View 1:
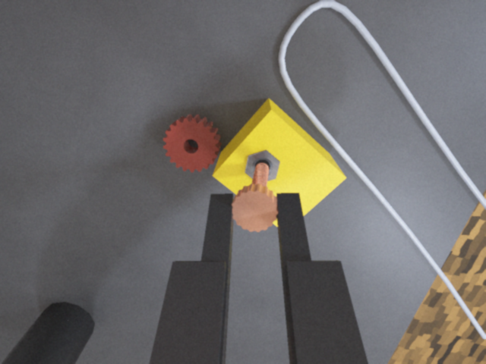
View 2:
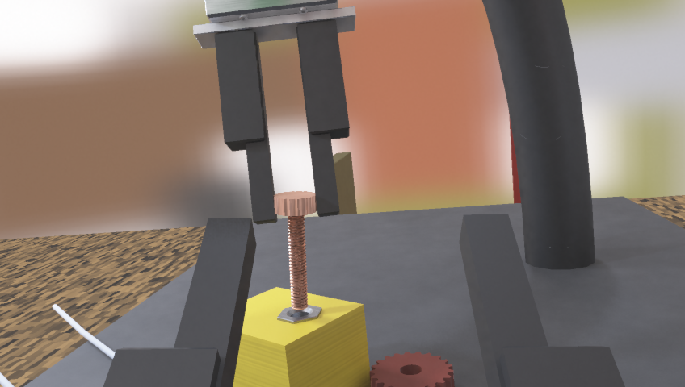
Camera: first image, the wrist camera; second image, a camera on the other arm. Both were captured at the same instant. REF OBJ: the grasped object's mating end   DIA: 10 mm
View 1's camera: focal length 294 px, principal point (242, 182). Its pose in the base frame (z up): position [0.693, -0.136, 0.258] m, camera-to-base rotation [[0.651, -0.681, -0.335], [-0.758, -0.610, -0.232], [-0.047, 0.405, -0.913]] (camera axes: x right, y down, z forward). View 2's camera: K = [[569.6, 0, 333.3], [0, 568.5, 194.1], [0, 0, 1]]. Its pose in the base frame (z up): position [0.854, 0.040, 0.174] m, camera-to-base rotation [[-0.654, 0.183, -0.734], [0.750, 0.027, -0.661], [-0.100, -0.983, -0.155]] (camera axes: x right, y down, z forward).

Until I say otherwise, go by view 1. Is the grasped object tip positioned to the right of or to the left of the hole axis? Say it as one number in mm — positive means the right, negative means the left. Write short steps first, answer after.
Tip at (262, 169), hole at (262, 167)
Gap along the axis ≈ 3.1 mm
Pushed straight in, it lands at (261, 167)
Its miss has a component of 0.5 px to the left
Scale that way ≈ 1.38 px/mm
Offset = 0.5 / 1.38 = 0.4 mm
Answer: -0.4
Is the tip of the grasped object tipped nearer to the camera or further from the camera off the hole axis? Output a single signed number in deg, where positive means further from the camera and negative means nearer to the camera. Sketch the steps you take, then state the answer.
If it were straight, the grasped object would be seen about 21° from end-on
It's seen about 20° from end-on
Its back end leans 21 - 20 = 1° nearer to the camera, so its tip points further from the camera
Answer: 1
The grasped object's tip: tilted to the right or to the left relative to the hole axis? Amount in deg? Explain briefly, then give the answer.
Tip at (262, 169)
50 mm back along its center line: (256, 198)
If it were straight, that would be at (263, 201)
The difference has a component of 6.3 px to the left
At about 1.78 px/mm, that's 6.3 / 1.78 = 3.5 mm
Its back end leans asin(3.5 / 50) = 4° that way, so its tip points to the right
Answer: 4° right
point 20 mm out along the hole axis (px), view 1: (262, 178)
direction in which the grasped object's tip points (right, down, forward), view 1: [0.12, -0.37, 0.92]
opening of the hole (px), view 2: (299, 312)
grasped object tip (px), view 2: (299, 307)
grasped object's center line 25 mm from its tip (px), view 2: (297, 265)
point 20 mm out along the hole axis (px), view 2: (295, 278)
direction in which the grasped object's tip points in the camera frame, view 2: [0.03, 0.98, 0.19]
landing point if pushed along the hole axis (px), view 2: (300, 312)
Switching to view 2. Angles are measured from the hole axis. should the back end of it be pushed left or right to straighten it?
left
